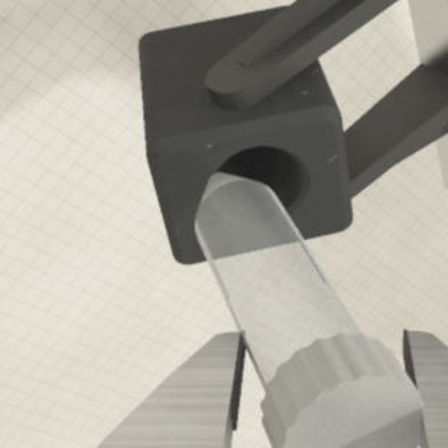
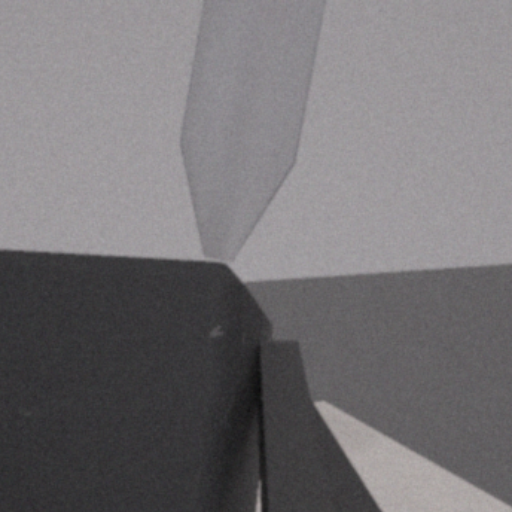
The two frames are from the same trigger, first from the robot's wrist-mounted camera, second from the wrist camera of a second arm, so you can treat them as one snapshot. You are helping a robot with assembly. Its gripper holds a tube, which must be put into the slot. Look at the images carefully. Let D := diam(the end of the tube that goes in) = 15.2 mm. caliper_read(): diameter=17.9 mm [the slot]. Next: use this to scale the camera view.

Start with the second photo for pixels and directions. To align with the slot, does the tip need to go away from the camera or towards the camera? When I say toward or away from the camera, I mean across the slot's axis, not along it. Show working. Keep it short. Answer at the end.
The second photo: tip at [218, 259], slot at [147, 283]
The first photo: tip at [218, 181], slot at [259, 187]
Let g be the gap along the axis, d the offset away from the second photo's camera, and s the offset to the right in the second photo
s ≈ 8.6 mm
In the second photo it looks 4.1 mm out along the axis: 0.99 g - 0.16 d + 0.01 s = 4.1
In the first photo it looks -7.1 mm across the axis (right is positive): -0.99 d - 0.17 s = -7.1
Solving: g = 5.0 mm, d = 5.7 mm
=> Towards
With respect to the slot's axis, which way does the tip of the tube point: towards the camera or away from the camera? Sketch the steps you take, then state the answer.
Tip at [218, 259]
30 mm back along its center line: [261, 22]
If it were straight, that would be at [239, 35]
The difference has a component of 20.1 px towards the camera
At about 3.63 px/mm, that's 20.1 / 3.63 = 5.5 mm
Its rear end leans asin(5.5 / 30) = 11° that way, so its tip points away from the camera
=> Away
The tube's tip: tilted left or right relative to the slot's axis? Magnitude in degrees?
Left, 5°
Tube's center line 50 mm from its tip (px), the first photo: [310, 354]
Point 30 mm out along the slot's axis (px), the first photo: [286, 297]
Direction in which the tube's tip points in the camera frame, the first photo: [-0.32, -0.39, 0.86]
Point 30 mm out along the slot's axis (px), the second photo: [170, 46]
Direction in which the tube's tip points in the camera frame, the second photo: [-0.18, 0.97, 0.15]
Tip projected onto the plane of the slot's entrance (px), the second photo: [214, 297]
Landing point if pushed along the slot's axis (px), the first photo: [215, 165]
